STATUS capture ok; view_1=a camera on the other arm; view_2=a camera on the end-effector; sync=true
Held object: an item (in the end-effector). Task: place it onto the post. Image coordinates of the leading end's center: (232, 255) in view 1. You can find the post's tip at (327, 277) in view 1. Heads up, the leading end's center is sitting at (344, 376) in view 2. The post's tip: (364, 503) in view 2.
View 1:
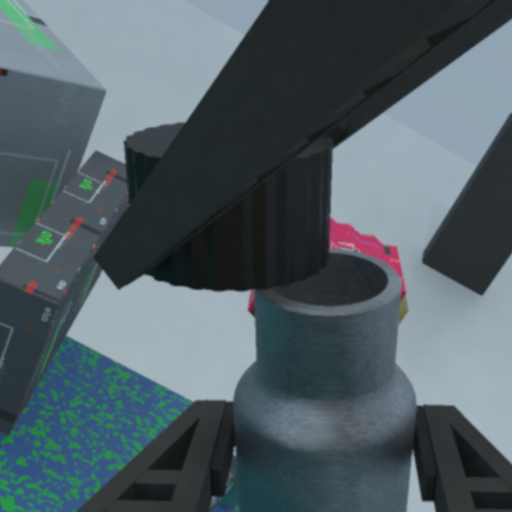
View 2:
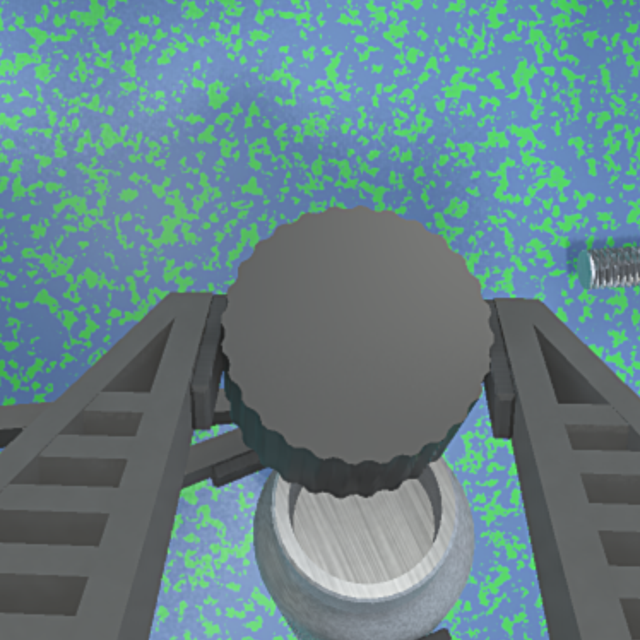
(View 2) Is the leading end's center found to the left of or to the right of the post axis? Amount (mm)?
Left, 1.7 mm
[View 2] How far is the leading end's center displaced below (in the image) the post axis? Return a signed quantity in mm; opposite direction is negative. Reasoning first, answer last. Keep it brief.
Leading end at (344, 376), post at (364, 503)
Gap along the axis ≈ 1.3 mm
Pushed straight on, it lands at (344, 379)
Its miss has a component of 124.7 px toward the top of the picture
Scale that way ≈ 9.08 px/mm
Offset = 124.7 / 9.08 = 13.7 mm
So: -13.7
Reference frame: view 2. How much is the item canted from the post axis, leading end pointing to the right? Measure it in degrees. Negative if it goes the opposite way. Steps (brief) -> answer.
Leading end at (344, 376)
10 mm back along its center line: (352, 347)
If it were straight, that would be at (344, 349)
The difference has a component of 8.1 px to the right
At about 9.71 px/mm, that's 8.1 / 9.71 = 0.8 mm
Its tail end leans asin(0.8 / 10) = 5° that way, so its leading end points to the left
So: -5
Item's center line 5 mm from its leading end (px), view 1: (231, 220)
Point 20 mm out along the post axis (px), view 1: (330, 130)
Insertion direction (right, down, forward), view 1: [-0.01, 0.85, 0.53]
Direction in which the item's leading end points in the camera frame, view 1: [-0.02, 0.89, 0.45]
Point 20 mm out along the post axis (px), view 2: (366, 465)
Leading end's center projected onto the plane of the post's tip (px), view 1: (232, 264)
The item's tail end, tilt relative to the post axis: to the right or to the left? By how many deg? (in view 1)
Right, 1°
